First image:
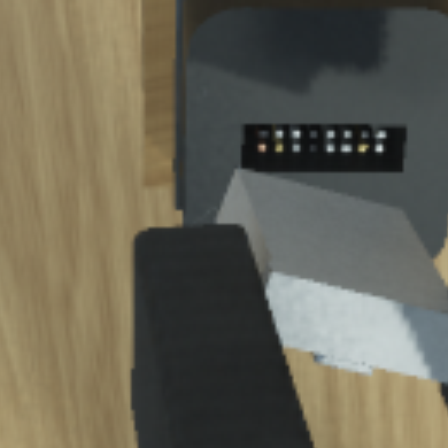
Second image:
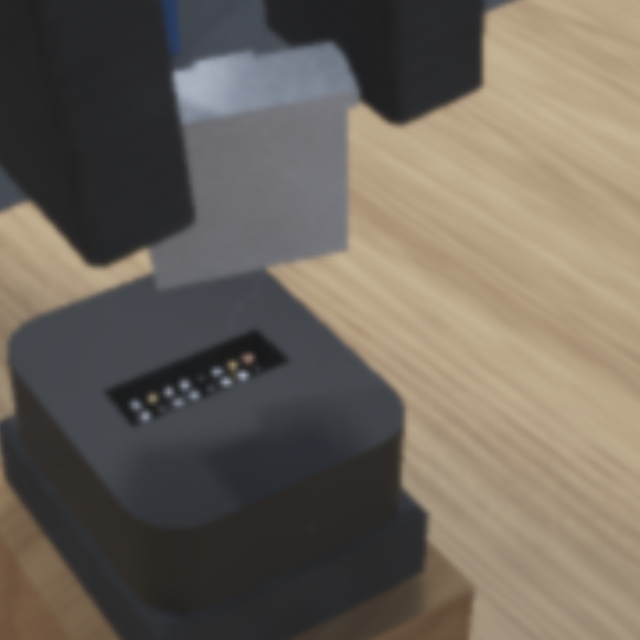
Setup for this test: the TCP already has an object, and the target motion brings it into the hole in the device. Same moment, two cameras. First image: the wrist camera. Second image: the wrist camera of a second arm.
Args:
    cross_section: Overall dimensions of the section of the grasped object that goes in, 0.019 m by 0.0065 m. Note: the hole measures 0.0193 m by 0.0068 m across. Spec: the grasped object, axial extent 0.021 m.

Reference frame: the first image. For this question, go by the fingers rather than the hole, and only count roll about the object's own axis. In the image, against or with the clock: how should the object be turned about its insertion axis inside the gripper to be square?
against the clock
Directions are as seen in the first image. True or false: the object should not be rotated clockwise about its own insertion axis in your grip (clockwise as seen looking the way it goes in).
True
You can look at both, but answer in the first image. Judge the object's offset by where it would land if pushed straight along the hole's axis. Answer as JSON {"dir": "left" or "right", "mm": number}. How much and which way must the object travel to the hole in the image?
{"dir": "right", "mm": 3.0}
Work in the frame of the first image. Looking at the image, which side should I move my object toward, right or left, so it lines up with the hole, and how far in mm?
Right, 3.0 mm
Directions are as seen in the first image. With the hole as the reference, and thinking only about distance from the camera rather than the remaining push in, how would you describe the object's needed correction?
Further from the camera
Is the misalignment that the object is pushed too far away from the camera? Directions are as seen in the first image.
No
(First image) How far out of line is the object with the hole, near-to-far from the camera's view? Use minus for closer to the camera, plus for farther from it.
-4.7 mm
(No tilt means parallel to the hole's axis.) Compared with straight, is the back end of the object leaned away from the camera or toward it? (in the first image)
Toward the camera
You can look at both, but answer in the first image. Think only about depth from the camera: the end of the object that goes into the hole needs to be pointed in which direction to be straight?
Toward the camera
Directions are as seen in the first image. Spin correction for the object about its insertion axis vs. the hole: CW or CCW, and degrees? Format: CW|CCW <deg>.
CCW 19
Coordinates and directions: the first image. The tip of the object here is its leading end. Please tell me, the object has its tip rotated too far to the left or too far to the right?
Too far to the left.
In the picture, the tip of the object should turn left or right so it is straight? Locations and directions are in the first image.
right
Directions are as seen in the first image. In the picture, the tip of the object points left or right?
left
